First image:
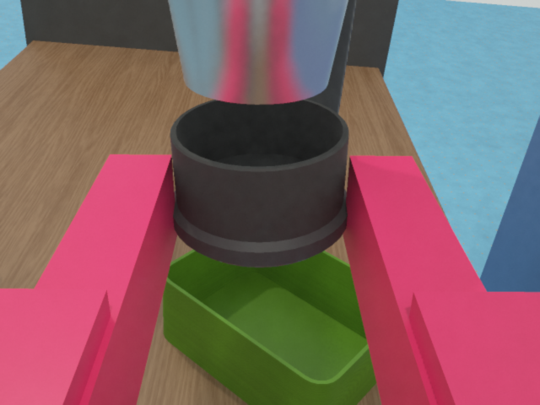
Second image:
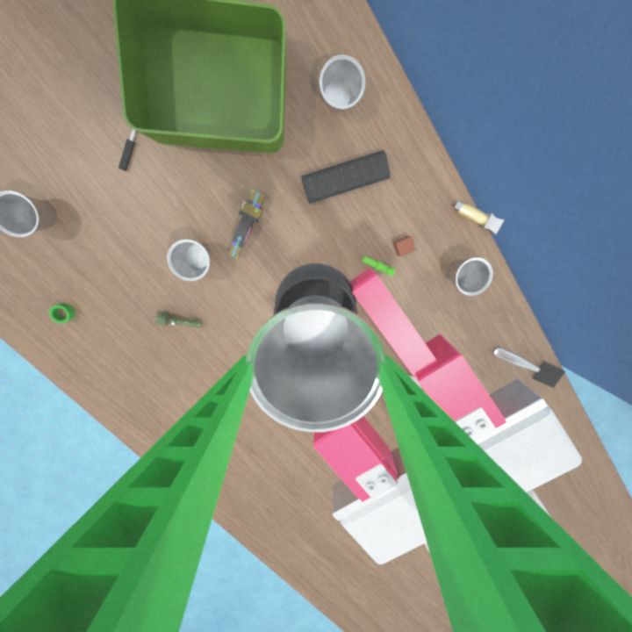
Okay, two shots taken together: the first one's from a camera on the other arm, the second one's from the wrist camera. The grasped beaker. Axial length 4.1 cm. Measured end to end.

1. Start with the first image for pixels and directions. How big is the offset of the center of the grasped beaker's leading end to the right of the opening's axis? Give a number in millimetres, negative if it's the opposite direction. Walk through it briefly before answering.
Leading end at (256, 78), opening at (259, 126)
Gap along the axis ≈ 11.4 mm
Pushed straight in, it lands at (256, 128)
Its miss has a component of 2.7 px to the left
Scale that way ≈ 4.52 px/mm
Offset = 2.7 / 4.52 = 0.6 mm
Answer: -0.6
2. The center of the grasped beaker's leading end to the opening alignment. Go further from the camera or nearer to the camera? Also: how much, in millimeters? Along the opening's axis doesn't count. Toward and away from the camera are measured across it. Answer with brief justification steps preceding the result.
The first image: leading end at (256, 78), opening at (259, 126)
The second image: leading end at (315, 328), opening at (315, 317)
Let g be the gap along the axis, d the offset away from the first image's camera, and s the offset to the right in the first image
s ≈ -0.6 mm
In the first image it looks 9.9 mm out along the axis: 0.91 g + 0.42 d = 9.9
In the second image it looks 5.0 mm out along the axis: 0.35 g - 0.74 d - 0.57 s = 5.0
Solving: g = 11.3 mm, d = -0.9 mm
Answer: further, 0.9 mm
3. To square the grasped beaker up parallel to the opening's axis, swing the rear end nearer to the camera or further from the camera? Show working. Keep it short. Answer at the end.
If it were straight, the grasped beaker would be seen about 70° from end-on
It's seen about 72° from end-on
Its rear end leans 72 - 70 = 2° further from the camera, so its leading end points nearer to the camera
Answer: nearer
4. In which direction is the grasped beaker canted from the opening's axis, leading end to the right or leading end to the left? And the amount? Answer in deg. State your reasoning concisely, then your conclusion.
Leading end at (256, 78)
10 mm back along its center line: (257, 30)
If it were straight, that would be at (255, 31)
The difference has a component of 1.5 px to the right
At about 4.97 px/mm, that's 1.5 / 4.97 = 0.3 mm
Its rear end leans asin(0.3 / 10) = 2° that way, so its leading end points to the left
Answer: left, 2°
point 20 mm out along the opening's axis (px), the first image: (258, 36)
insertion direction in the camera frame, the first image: [0.01, 0.85, 0.53]
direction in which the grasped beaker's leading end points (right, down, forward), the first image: [-0.02, 0.86, 0.50]
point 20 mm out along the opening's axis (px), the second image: (315, 334)
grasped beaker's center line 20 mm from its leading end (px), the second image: (315, 346)
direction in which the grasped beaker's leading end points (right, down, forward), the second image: [0.00, -0.30, 0.96]
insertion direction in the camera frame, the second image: [0.00, -0.34, 0.94]
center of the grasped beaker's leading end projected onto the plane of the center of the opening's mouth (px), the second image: (315, 319)
